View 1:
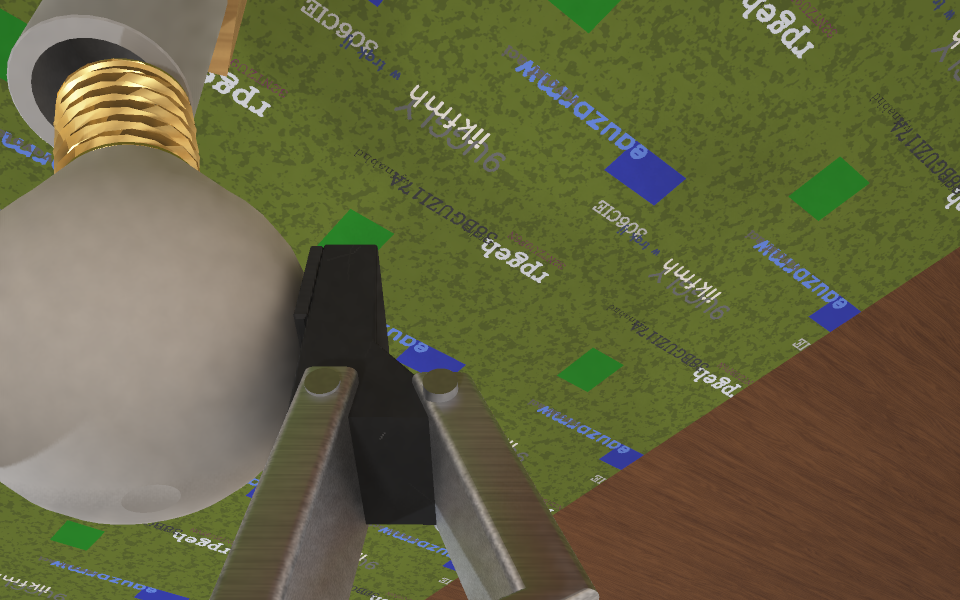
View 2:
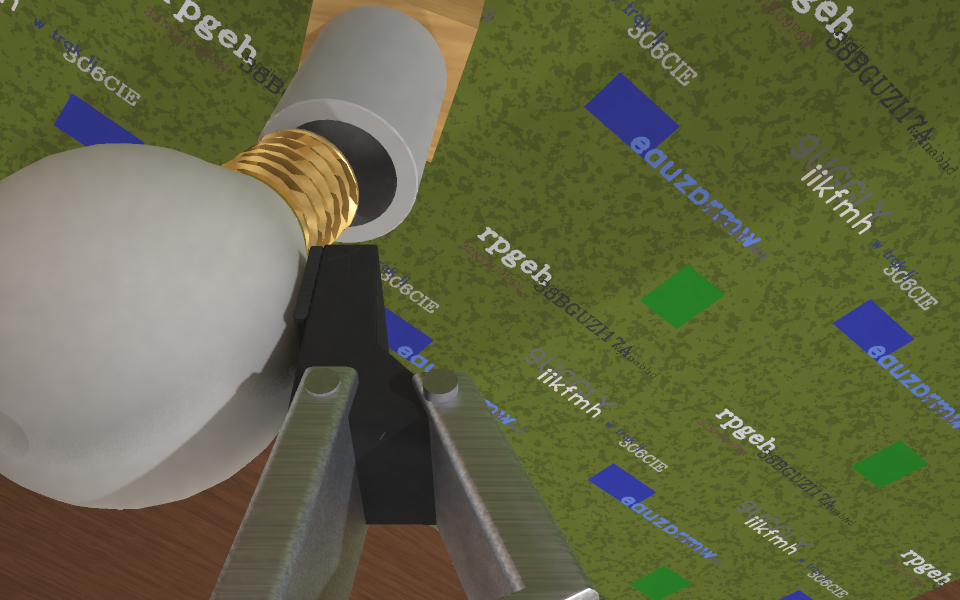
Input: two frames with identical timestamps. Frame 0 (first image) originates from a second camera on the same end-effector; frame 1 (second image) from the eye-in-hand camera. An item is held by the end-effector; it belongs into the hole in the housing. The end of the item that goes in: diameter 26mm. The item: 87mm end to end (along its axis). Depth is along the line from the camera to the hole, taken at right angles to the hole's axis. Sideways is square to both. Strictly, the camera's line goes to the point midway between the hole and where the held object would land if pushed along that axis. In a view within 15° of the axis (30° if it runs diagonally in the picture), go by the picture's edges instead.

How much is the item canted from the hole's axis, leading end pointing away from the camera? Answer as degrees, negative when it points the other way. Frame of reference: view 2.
+2
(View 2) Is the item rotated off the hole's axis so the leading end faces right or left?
Right
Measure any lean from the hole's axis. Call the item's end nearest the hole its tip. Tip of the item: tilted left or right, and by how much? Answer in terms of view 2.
Right by 14°
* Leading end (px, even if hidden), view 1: (125, 108)
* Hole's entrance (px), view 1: (102, 98)
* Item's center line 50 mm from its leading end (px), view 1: (138, 299)
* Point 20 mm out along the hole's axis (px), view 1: (76, 155)
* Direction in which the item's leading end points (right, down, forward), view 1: [-0.27, -0.77, 0.58]
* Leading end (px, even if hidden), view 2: (306, 183)
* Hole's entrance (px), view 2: (335, 175)
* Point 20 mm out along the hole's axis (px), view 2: (314, 227)
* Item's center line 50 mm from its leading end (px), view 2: (168, 297)
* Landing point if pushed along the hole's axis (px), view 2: (310, 173)
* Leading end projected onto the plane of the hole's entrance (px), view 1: (129, 97)
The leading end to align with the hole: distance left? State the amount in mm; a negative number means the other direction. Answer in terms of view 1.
+4.7
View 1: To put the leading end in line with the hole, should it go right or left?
Left
